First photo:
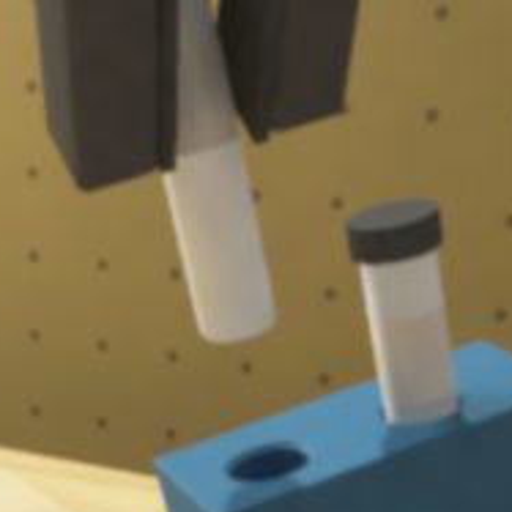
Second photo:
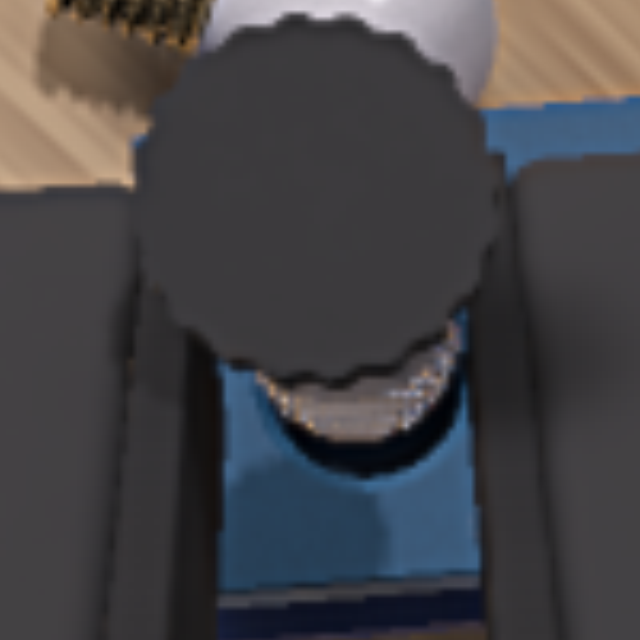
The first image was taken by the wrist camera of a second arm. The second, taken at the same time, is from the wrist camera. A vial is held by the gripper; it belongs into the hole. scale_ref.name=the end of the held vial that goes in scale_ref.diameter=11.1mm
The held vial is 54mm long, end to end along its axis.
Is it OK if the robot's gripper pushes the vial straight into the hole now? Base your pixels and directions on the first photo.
Yes. It's lined up and straight, so slide it straight in.
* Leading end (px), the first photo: (239, 328)
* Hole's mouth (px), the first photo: (268, 461)
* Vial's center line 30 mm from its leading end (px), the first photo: (192, 117)
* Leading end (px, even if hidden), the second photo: (356, 340)
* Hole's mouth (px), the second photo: (366, 377)
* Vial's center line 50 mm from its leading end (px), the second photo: (318, 208)
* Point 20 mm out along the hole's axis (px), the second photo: (357, 345)
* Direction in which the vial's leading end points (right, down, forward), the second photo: [-0.02, 0.15, 0.99]
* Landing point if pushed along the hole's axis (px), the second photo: (366, 374)
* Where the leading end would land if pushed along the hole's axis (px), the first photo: (268, 461)
